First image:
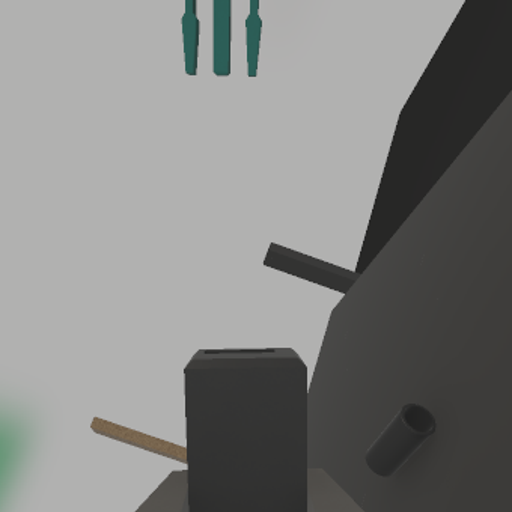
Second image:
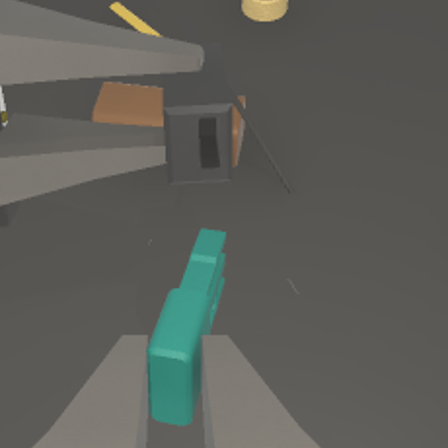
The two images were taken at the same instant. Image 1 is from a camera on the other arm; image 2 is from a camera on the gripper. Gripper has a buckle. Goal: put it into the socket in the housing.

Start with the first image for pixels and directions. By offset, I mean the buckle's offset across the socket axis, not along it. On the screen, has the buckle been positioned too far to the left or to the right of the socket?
It has been positioned too far to the left.
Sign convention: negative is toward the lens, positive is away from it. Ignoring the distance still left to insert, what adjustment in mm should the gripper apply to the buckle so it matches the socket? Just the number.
2.9
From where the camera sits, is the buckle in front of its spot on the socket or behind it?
in front
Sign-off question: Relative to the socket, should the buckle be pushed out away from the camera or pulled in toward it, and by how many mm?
Out away from the camera, 2.9 mm
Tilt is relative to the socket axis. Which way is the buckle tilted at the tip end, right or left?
Left
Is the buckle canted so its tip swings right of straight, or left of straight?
Left
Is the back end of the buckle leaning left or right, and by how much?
Right, 2°
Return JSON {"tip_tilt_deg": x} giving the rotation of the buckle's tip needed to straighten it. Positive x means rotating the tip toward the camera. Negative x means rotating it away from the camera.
{"tip_tilt_deg": 15}
